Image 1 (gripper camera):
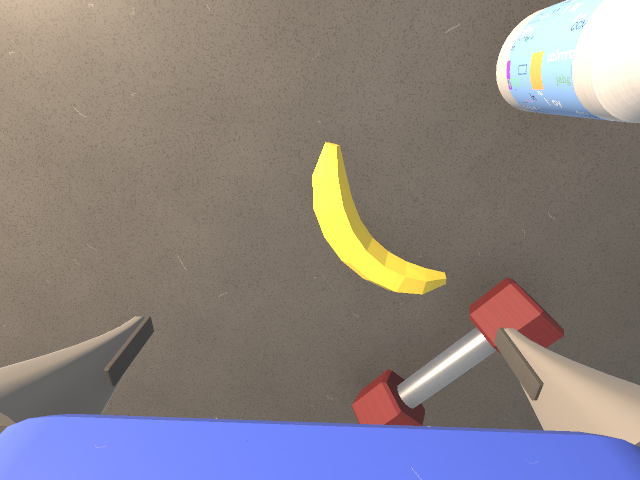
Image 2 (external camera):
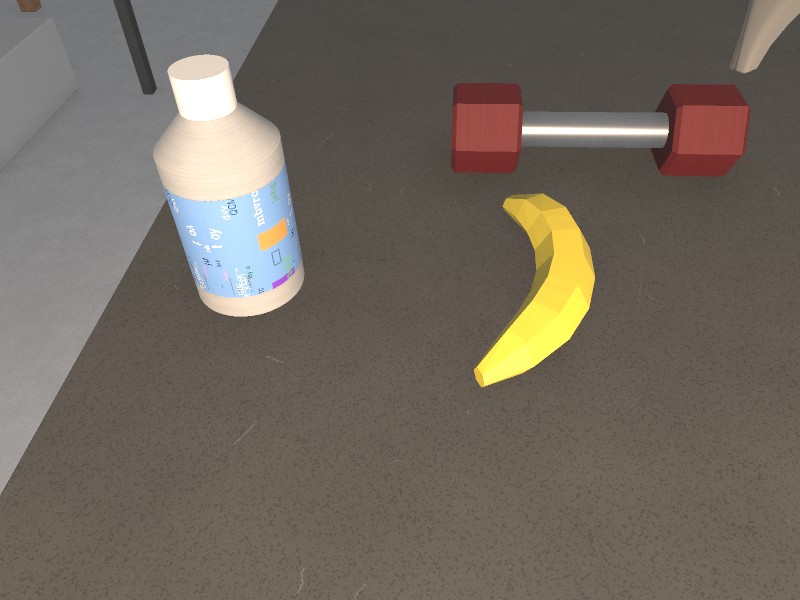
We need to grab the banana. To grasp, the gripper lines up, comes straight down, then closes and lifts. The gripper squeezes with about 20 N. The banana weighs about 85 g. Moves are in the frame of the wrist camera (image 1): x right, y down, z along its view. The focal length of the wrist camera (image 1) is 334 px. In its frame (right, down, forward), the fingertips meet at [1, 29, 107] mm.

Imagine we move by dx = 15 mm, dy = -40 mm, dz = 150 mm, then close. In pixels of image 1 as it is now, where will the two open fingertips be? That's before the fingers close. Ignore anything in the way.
[269, 223] and [412, 227]

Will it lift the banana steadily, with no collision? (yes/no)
no
